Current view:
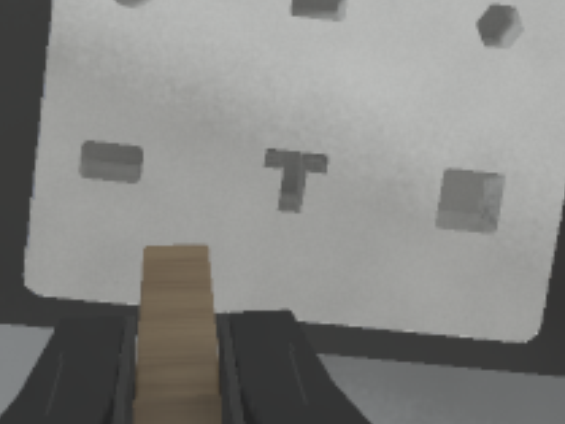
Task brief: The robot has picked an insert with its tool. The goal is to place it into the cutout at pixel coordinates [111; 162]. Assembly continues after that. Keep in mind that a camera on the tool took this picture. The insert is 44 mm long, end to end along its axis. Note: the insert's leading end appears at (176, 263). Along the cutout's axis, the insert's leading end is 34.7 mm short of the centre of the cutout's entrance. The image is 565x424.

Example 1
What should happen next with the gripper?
Turn the insert 7° clockwise, as seen from its tail end. Move the insert 13.7 mm to the left and 3.0 mm nearer to the camera. Then slide it straight in.

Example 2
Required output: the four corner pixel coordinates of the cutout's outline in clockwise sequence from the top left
(82, 139), (144, 146), (140, 184), (77, 177)

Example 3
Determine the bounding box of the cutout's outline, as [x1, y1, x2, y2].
[77, 139, 144, 184]

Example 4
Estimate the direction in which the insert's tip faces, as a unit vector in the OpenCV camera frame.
[-0.10, -0.15, 0.98]

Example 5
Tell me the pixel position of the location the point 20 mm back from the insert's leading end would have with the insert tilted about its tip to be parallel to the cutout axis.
(172, 322)

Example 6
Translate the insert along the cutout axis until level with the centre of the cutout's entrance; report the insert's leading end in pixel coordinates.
(180, 187)
